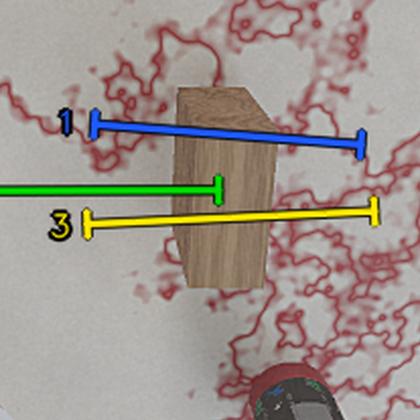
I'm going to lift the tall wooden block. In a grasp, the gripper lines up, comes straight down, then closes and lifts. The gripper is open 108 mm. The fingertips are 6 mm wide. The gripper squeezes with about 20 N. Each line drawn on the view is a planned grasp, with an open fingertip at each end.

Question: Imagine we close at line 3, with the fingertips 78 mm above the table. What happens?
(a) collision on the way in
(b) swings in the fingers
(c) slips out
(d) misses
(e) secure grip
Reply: d
